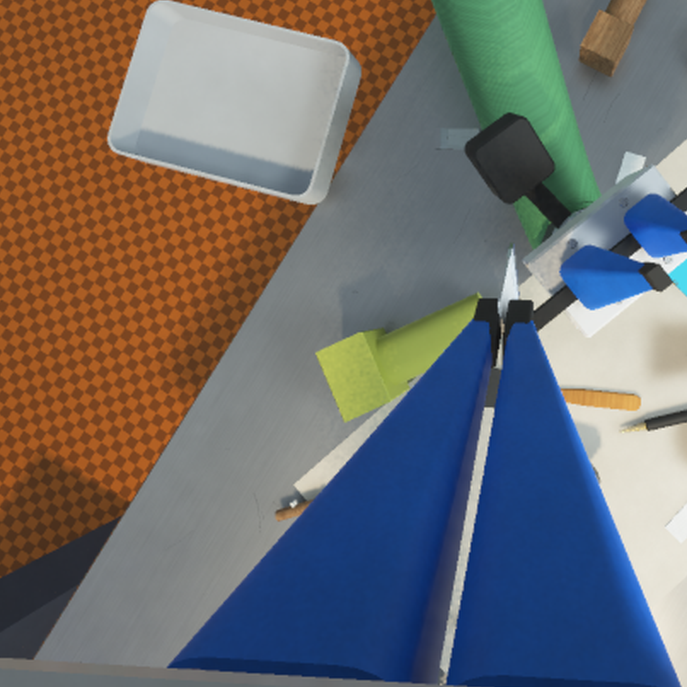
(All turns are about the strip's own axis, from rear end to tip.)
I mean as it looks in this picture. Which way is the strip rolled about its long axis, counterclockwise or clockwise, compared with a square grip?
Counterclockwise

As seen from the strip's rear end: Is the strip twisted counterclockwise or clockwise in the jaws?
Counterclockwise
